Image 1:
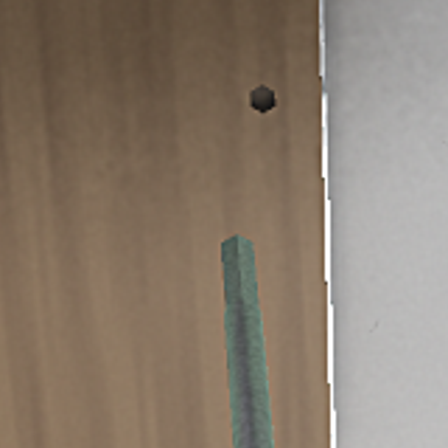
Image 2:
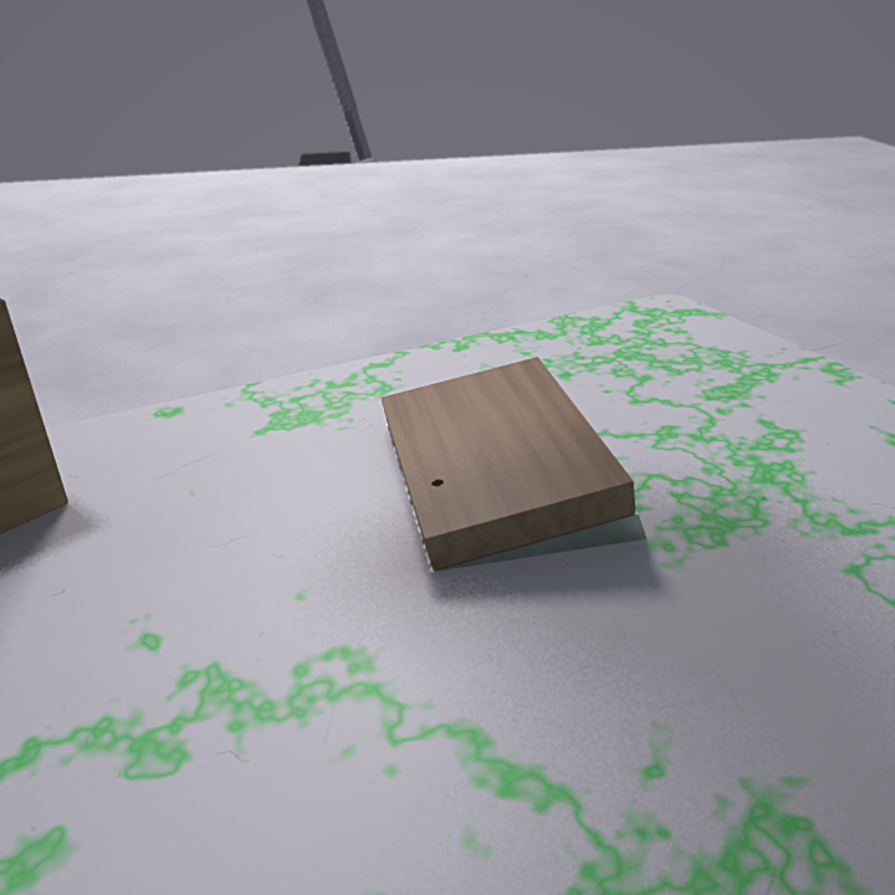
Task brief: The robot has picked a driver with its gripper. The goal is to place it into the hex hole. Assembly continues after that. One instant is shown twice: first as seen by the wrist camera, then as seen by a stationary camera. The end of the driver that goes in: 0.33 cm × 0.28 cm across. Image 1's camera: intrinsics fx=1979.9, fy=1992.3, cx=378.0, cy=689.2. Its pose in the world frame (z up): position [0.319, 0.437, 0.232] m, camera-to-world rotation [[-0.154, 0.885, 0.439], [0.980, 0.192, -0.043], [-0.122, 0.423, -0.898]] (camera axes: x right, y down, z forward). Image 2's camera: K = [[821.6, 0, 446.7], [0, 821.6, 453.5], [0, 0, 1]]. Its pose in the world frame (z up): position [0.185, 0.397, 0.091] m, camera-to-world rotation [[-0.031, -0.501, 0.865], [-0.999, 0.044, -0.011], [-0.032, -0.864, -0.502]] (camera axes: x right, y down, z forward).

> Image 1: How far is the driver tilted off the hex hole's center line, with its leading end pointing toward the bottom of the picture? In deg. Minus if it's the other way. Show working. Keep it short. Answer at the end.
Leading end at (237, 248)
20 mm back along its center line: (248, 388)
If it were straight, that would be at (228, 305)
The difference has a component of 87.4 px toward the bottom of the picture
At about 12.17 px/mm, that's 87.4 / 12.17 = 7.2 mm
Its tail end leans asin(7.2 / 20) = 21° that way, so its leading end points toward the top of the picture
Answer: -21

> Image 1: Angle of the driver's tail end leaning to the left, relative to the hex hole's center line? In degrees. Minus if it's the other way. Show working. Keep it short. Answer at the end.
Leading end at (237, 248)
20 mm back along its center line: (248, 388)
If it were straight, that would be at (228, 305)
The difference has a component of 17.3 px to the right
At about 12.37 px/mm, that's 17.3 / 12.37 = 1.4 mm
Its tail end leans asin(1.4 / 20) = 4° that way, so its leading end points to the left
Answer: -4

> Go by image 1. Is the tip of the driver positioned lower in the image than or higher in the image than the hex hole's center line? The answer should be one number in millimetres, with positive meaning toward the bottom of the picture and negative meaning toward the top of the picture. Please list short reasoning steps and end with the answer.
Leading end at (237, 248), hex hole at (262, 99)
Gap along the axis ≈ 81.4 mm
Pushed straight in, it lands at (260, 103)
Its miss has a component of 4.2 px toward the bottom of the picture
Scale that way ≈ 8.22 px/mm
Offset = 4.2 / 8.22 = 0.5 mm
Answer: 0.5
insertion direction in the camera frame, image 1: [-0.03, -0.42, 0.91]
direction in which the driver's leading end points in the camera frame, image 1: [-0.10, -0.72, 0.69]
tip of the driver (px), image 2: (366, 160)
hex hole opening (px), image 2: (437, 482)
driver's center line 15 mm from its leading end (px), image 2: (342, 87)
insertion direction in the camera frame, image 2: [0.18, 0.84, 0.52]
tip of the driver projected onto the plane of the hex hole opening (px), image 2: (438, 481)

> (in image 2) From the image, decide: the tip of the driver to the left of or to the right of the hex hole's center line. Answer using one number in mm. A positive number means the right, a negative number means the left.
0.3
